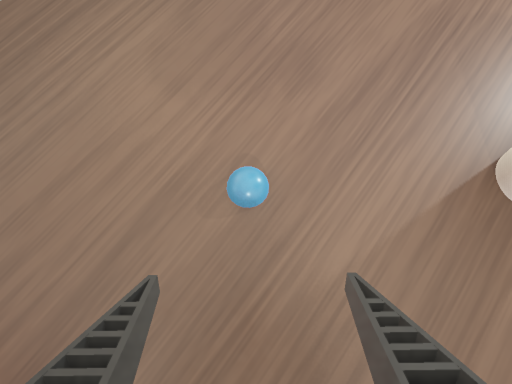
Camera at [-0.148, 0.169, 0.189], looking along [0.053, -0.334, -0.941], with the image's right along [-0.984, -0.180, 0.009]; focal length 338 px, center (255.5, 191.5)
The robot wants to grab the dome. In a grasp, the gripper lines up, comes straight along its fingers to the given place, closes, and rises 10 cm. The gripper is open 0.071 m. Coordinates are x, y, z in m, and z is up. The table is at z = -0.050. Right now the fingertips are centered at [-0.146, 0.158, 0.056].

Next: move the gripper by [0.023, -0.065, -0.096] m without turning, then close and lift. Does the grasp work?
No

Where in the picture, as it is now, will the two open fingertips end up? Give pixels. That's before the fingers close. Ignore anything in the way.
[188, 196] and [287, 195]

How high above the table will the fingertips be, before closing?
0.011 m

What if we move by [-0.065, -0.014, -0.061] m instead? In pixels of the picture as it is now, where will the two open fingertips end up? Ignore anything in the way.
[309, 288] and [437, 287]

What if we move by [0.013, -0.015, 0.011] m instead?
[127, 231] and [320, 229]

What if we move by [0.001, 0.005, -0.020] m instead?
[166, 298] and [331, 296]

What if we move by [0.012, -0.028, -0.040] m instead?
[171, 230] and [307, 228]

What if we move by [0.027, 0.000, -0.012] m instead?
[103, 273] and [273, 271]

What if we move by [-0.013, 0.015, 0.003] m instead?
[180, 332] and [380, 329]

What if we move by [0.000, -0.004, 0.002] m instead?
[160, 271] and [348, 268]

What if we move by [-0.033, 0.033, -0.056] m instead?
[233, 372] and [376, 370]
